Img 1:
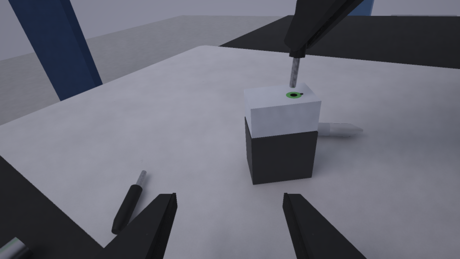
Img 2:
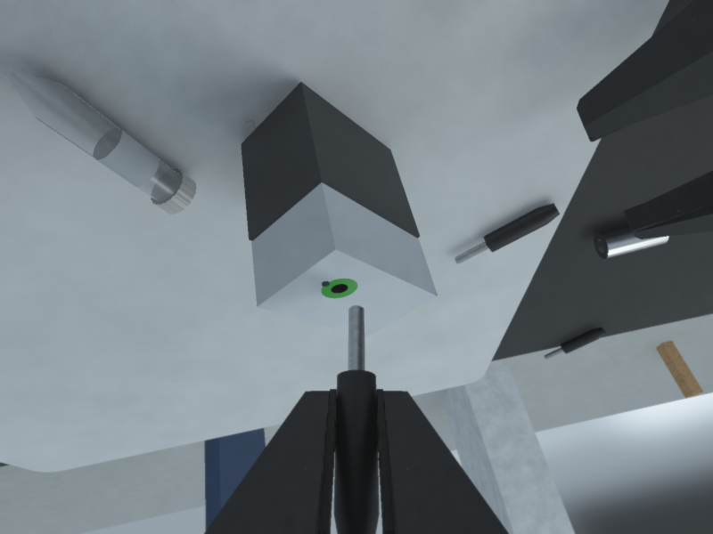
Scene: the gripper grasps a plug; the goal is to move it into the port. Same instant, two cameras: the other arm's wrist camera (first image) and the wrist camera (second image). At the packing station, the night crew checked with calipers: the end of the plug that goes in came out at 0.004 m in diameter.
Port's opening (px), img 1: [293, 95]
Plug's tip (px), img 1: [292, 87]
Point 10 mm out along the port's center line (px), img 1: [294, 80]
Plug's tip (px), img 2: [356, 307]
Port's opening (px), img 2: [339, 288]
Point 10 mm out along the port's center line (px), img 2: [346, 322]
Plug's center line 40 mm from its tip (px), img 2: [356, 481]
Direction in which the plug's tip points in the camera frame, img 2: [0.00, -0.83, 0.55]
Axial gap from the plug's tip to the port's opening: 6.4 mm
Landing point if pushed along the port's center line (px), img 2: [351, 286]
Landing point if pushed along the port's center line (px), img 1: [291, 97]
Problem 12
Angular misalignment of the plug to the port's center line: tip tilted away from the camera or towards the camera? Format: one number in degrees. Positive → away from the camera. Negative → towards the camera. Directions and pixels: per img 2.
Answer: 1
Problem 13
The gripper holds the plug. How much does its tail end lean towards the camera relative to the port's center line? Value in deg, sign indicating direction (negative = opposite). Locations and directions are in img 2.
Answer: 1
